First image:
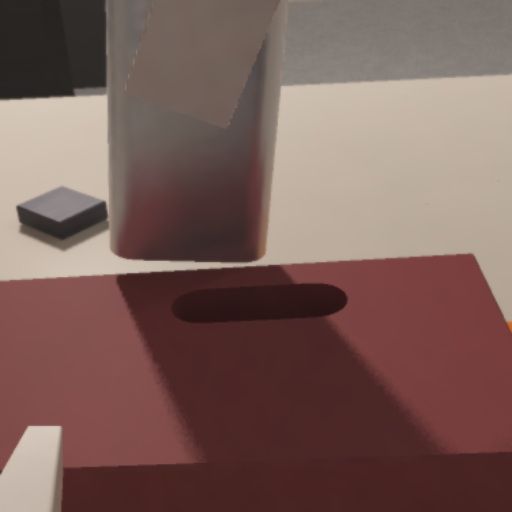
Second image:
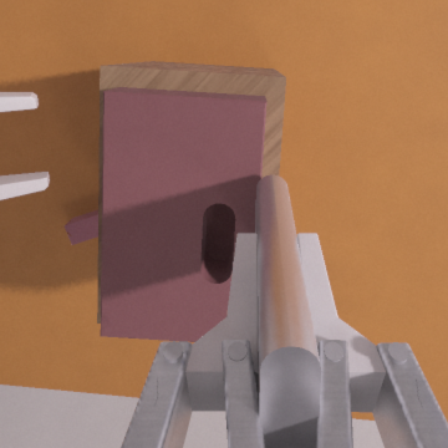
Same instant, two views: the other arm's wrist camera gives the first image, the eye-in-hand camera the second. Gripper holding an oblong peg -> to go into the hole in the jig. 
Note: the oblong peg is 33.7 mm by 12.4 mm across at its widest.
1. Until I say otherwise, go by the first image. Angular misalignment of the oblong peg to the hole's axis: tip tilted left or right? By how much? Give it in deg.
left, 7°

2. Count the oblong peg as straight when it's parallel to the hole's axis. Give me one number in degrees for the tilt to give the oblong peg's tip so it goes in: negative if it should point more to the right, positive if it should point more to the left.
-7°

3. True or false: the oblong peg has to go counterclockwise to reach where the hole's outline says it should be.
False.

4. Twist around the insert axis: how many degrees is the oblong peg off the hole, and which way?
4°, counterclockwise

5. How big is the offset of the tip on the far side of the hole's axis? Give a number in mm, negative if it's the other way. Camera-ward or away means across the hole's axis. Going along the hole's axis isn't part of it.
+21.5

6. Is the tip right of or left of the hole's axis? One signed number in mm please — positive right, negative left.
-13.5

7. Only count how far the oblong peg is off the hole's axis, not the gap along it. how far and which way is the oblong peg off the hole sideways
13.5 mm left
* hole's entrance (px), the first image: [258, 302]
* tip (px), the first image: [187, 248]
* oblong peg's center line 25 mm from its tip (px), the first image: [192, 135]
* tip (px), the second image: [271, 214]
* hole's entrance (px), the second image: [217, 244]
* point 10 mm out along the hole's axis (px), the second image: [215, 255]
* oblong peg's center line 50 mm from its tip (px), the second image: [279, 296]
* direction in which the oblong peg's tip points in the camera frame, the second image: [0.01, -0.28, 0.96]
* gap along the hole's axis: 2.3 mm
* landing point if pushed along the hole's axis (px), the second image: [271, 212]
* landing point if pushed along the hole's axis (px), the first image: [188, 257]

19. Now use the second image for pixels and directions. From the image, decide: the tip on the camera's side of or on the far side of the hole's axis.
camera's side

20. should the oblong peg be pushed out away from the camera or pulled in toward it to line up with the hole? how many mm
pushed out away from the camera, 14.3 mm
